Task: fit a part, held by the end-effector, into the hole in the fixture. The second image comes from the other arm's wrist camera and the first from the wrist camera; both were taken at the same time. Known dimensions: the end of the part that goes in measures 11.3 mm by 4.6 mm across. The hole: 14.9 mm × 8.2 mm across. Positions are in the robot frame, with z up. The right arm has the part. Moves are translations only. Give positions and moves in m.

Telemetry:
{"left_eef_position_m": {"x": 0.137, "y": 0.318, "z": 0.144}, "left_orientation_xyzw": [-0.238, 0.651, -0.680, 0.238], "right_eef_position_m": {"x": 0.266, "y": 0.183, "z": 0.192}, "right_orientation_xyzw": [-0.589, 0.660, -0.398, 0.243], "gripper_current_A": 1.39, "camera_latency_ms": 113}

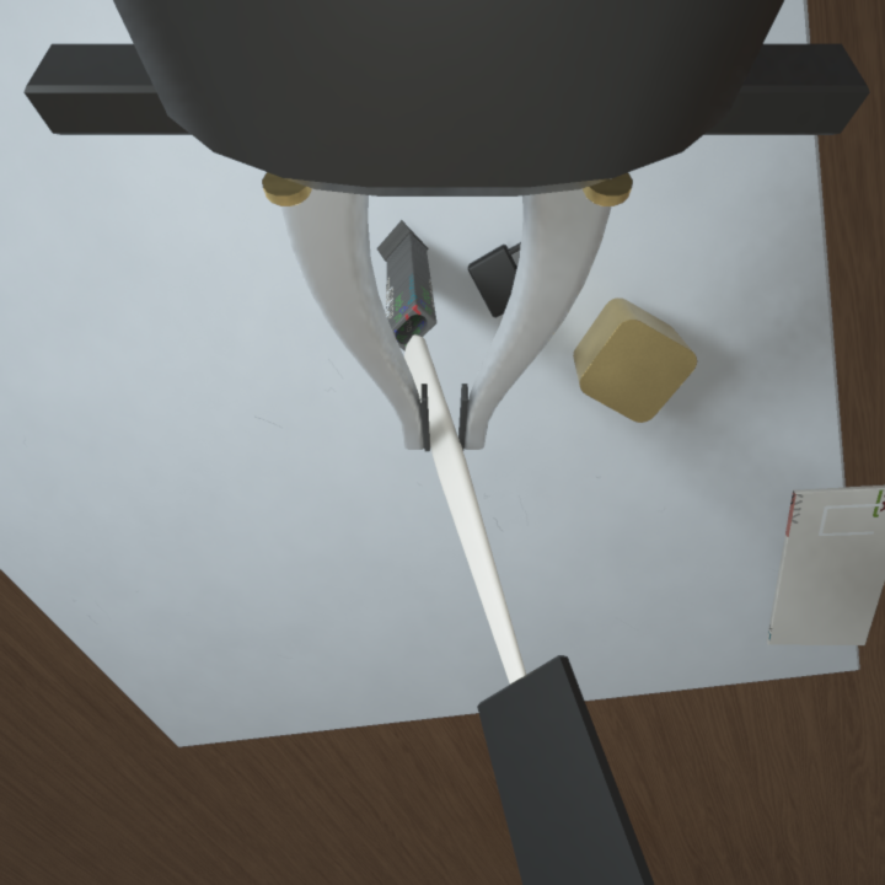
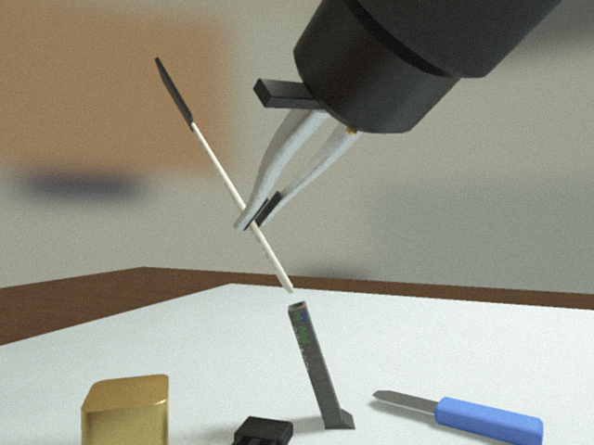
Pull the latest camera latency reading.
113 ms
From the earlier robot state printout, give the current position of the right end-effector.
{"x": 0.266, "y": 0.183, "z": 0.192}
